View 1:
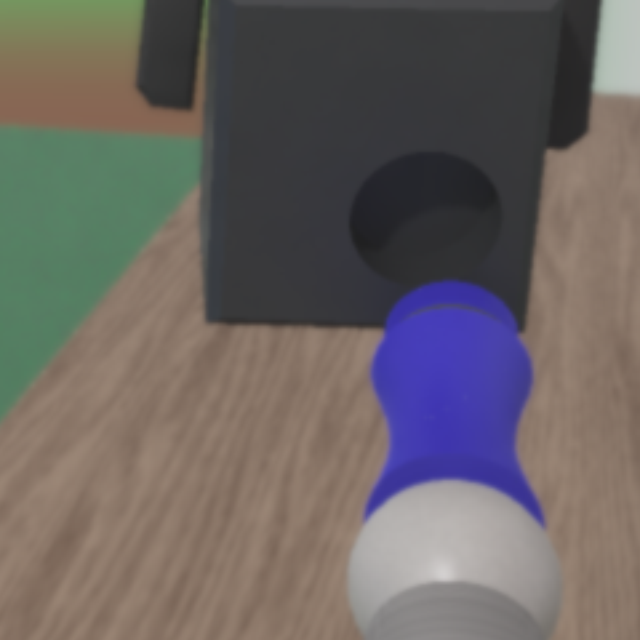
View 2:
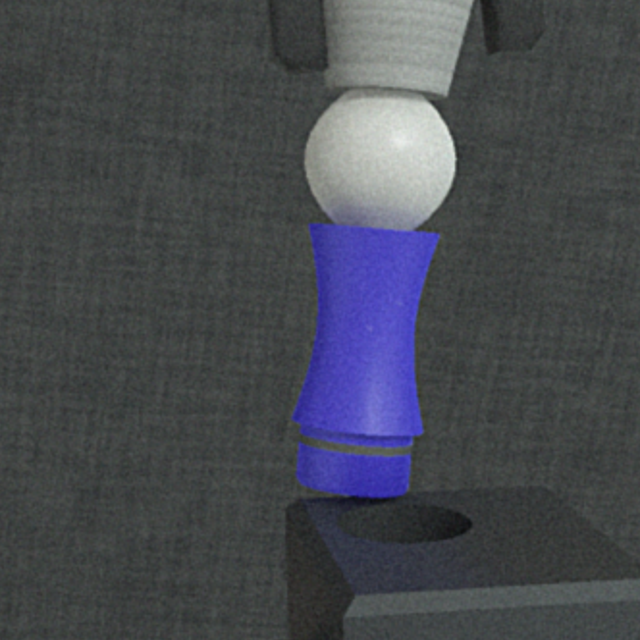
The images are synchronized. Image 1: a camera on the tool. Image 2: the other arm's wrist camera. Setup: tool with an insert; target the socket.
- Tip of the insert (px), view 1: (451, 334)
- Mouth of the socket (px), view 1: (425, 220)
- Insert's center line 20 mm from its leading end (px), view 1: (452, 452)
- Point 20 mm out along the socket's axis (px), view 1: (454, 316)
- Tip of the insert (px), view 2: (351, 486)
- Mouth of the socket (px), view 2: (403, 522)
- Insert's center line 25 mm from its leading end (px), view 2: (369, 276)
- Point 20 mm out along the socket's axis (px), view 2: (400, 344)
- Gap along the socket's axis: 1.0 mm
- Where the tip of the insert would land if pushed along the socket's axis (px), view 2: (351, 494)
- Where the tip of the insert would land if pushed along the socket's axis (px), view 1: (449, 329)

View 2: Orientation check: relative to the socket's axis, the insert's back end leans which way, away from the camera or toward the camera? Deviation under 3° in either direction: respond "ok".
Away

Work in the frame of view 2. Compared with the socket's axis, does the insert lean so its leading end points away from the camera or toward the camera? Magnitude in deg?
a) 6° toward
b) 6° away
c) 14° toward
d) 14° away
a

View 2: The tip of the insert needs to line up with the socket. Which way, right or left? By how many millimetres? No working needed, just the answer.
5.8 mm right

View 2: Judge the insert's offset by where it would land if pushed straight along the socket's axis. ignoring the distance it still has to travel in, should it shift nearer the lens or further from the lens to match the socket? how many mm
nearer the lens, 11.3 mm

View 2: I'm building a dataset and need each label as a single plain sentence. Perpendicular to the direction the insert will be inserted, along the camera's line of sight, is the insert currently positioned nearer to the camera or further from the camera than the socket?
It is positioned further from the camera.

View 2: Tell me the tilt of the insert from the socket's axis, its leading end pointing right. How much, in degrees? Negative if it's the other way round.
-6

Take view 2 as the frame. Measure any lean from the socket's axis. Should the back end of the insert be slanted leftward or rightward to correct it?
It should be slanted leftward.

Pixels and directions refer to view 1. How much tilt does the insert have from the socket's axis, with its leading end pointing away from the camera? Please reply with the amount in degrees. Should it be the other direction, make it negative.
-2
